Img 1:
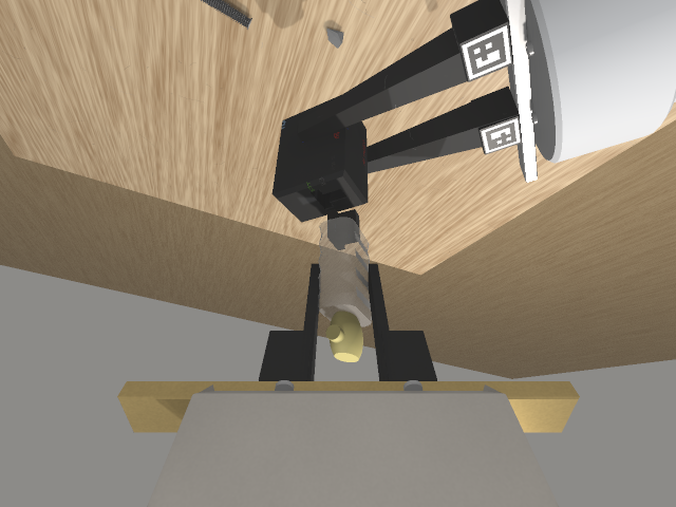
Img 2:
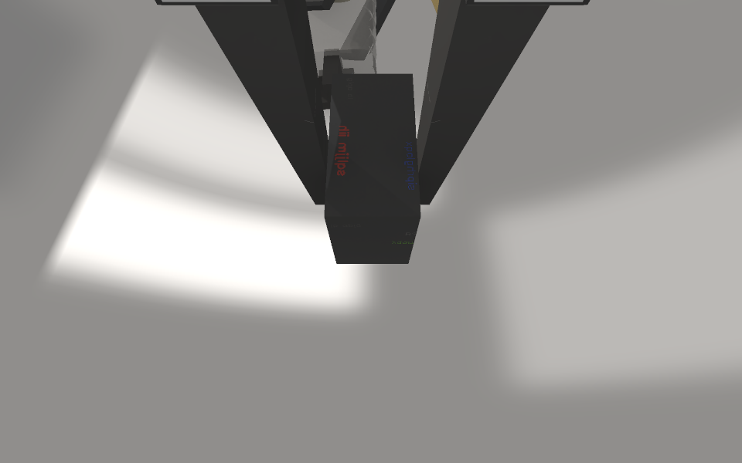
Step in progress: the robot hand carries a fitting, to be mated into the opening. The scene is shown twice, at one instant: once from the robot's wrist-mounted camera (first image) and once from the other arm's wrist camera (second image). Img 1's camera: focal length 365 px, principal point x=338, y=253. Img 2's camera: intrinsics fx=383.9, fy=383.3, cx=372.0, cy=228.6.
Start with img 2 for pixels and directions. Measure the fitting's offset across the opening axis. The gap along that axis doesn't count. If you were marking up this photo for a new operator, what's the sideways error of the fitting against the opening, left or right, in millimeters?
Left, 14 mm

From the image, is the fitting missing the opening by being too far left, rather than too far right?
Yes

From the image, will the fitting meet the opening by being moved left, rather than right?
No
